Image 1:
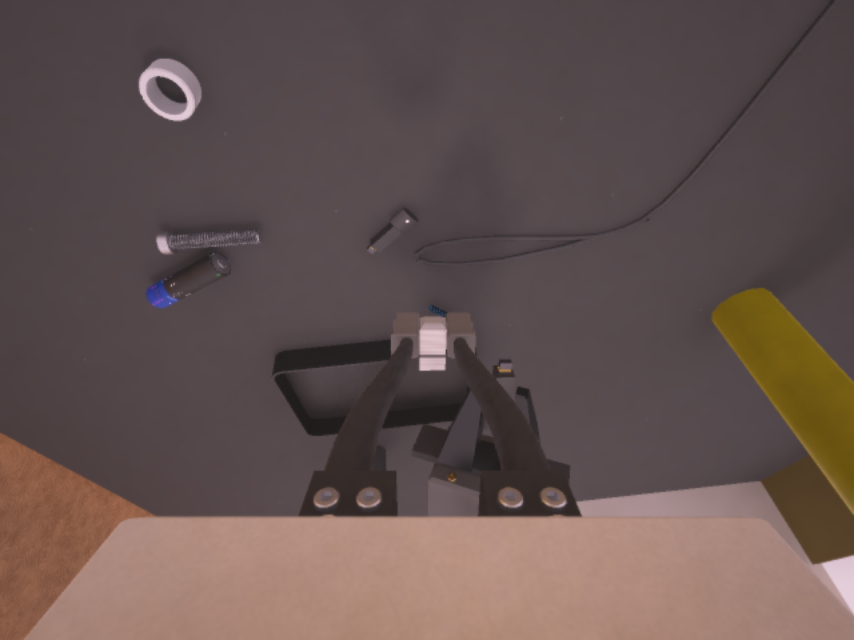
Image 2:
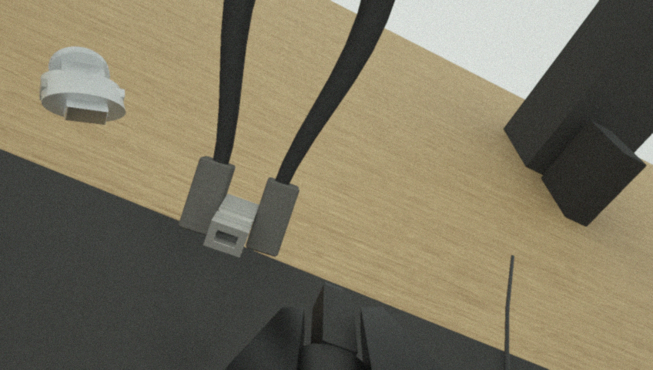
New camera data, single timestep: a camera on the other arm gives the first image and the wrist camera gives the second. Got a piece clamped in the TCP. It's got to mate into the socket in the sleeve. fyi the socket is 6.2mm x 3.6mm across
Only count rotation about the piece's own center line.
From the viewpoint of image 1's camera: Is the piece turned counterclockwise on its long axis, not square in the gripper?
yes
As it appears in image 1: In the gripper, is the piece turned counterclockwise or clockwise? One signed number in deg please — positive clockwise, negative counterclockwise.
-23
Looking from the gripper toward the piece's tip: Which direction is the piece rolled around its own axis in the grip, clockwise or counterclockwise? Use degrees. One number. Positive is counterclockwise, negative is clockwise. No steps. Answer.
-23
